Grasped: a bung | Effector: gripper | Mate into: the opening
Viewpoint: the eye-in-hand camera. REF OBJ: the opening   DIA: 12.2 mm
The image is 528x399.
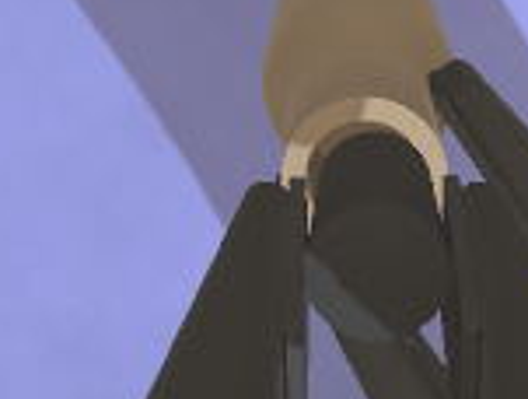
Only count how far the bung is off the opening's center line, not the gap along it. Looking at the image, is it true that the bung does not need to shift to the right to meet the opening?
Yes
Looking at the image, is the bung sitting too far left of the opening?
No
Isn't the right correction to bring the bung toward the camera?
No
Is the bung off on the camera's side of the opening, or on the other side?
the camera's side
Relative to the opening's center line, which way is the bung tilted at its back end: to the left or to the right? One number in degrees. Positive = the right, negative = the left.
-1
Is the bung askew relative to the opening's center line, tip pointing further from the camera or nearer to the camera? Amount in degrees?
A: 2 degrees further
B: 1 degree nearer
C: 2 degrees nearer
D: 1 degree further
C
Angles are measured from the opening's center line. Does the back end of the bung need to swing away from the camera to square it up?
No
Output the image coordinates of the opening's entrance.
[365, 178]
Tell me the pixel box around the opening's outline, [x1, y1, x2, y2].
[305, 120, 424, 235]
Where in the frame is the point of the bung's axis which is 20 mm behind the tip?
[377, 261]
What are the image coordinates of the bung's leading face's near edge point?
[371, 130]
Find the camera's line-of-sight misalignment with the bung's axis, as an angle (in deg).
19 degrees
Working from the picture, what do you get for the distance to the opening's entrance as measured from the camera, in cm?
14.9 cm
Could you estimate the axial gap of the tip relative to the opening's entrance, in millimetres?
7 mm
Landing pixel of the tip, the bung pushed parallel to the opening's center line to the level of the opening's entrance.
[373, 166]
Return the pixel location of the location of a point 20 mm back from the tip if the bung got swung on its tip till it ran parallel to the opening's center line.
[380, 253]
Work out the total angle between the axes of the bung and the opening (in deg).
2 degrees
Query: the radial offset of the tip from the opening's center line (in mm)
2 mm
